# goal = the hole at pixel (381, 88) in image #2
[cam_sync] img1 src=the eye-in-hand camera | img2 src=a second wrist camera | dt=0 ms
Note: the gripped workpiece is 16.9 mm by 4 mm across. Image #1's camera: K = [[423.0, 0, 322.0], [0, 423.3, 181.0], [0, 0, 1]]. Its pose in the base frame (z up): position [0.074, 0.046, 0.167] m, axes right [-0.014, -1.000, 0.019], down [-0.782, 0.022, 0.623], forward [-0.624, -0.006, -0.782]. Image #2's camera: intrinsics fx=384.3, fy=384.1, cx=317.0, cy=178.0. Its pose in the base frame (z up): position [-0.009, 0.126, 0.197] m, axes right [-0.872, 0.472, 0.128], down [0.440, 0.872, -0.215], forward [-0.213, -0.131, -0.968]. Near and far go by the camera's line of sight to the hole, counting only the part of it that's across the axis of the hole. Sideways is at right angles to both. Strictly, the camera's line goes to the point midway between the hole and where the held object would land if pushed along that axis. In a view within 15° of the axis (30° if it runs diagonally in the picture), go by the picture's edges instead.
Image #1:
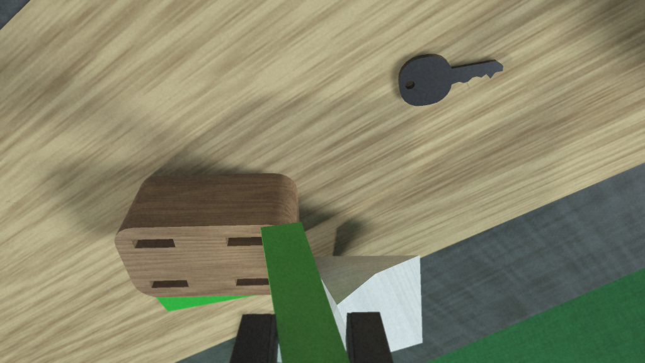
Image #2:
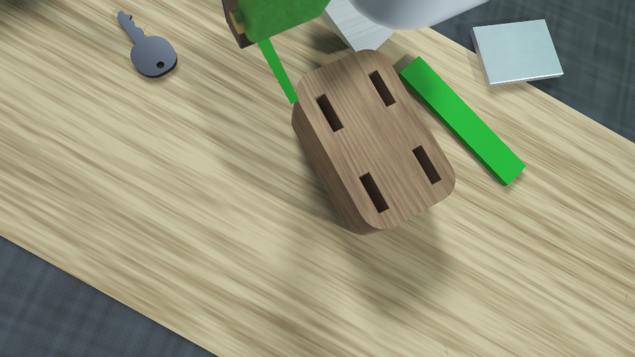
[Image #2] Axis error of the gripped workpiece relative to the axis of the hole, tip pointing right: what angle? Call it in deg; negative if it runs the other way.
18
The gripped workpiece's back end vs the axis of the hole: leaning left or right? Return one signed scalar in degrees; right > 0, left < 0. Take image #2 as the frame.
-18
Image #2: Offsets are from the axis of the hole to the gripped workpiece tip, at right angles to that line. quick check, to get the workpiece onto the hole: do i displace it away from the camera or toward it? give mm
away from the camera, 20.4 mm
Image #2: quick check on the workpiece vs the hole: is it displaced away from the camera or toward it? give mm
toward the camera, 20.4 mm
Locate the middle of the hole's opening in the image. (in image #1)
(254, 282)
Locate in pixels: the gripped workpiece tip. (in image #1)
(281, 228)
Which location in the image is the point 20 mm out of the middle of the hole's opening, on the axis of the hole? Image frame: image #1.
(249, 318)
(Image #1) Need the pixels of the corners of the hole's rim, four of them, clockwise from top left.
(234, 278), (272, 278), (273, 285), (236, 285)
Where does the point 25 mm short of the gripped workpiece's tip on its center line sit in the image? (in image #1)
(290, 262)
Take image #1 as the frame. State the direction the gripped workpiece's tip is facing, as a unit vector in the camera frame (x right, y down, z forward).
[-0.21, -0.40, 0.89]
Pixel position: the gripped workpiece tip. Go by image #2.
(286, 87)
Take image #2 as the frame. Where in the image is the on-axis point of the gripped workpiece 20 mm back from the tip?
(273, 61)
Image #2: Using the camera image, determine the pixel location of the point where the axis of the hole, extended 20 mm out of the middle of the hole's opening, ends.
(395, 66)
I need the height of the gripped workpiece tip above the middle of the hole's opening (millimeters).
5.7
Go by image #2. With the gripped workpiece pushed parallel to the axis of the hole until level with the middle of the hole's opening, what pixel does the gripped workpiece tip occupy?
(286, 93)
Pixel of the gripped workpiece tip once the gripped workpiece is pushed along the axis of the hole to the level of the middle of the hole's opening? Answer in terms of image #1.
(282, 218)
